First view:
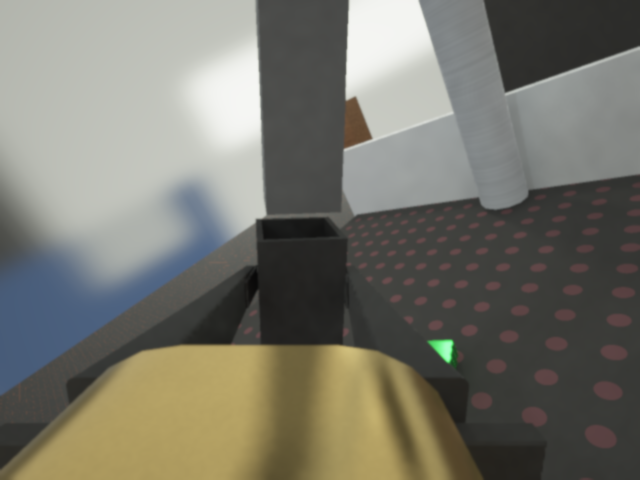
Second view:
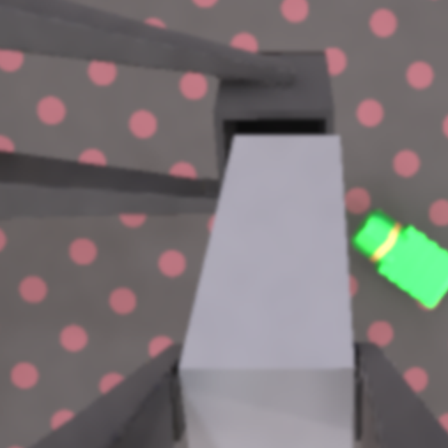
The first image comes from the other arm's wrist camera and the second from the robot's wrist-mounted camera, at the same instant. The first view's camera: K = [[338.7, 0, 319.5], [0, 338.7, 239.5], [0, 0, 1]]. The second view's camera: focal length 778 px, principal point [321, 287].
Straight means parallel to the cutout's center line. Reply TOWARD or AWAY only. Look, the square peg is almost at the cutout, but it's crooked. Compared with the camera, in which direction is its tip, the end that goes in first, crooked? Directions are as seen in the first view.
AWAY
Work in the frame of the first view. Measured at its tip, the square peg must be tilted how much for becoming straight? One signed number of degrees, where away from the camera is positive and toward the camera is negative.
-2°
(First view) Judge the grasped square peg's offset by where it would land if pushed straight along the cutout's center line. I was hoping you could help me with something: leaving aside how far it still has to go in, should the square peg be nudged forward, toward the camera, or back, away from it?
forward
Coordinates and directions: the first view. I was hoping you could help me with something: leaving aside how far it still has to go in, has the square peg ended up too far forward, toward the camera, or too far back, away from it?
back
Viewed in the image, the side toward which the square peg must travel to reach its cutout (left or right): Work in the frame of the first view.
Left
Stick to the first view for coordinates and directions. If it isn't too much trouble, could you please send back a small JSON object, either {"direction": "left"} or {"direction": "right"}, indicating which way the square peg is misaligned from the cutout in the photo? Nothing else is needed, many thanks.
{"direction": "right"}
